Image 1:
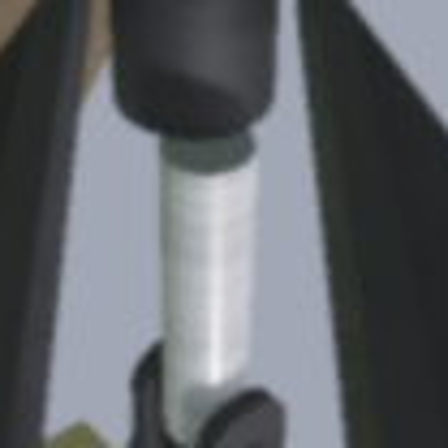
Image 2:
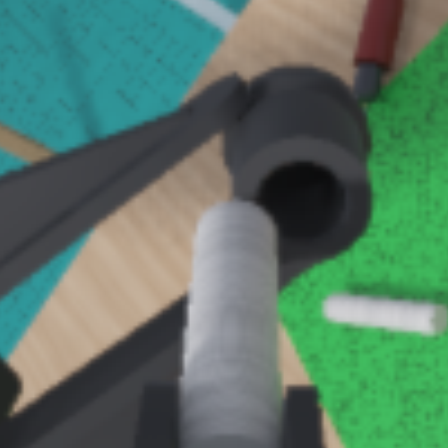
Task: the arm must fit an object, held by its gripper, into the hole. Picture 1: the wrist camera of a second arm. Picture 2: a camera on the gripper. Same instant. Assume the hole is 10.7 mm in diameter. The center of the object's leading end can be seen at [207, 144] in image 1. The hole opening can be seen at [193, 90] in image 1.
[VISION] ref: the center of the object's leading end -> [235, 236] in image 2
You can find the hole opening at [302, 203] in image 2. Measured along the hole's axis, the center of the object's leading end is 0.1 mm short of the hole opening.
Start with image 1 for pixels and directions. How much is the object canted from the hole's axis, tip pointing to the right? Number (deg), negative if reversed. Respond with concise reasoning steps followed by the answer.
Tip at [207, 144]
30 mm back along its center line: [205, 339]
If it were straight, that would be at [205, 339]
The difference has a component of 0.0 px to the right
At about 8.82 px/mm, that's 0.0 / 8.82 = 0.0 mm
Its tail end leans asin(0.0 / 30) = 0° that way
Answer: 0
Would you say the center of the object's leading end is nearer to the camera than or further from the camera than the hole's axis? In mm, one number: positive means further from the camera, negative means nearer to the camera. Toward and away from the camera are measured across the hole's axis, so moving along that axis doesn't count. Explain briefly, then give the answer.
Image 1: tip at [207, 144], hole at [193, 90]
Image 2: tip at [235, 236], hole at [302, 203]
Let g be the gap along the axis, d the offset away from image 1's camera, and s the offset to the right in image 1
s ≈ 1.4 mm
In image 1 it looks 5.5 mm out along the axis: 0.8 g - 0.59 d = 5.5
In image 2 it looks -8.5 mm across the axis (right is positive): 0.85 d - 0.52 s = -8.5
Solving: g = 0.1 mm, d = -9.1 mm
Answer: -9.1
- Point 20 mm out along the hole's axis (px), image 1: [193, 225]
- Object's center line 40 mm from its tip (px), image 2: [230, 435]
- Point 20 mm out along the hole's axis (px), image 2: [309, 286]
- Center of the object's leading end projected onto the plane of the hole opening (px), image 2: [235, 235]
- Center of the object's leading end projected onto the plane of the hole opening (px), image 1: [207, 143]
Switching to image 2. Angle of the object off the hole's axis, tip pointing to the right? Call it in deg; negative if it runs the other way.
0
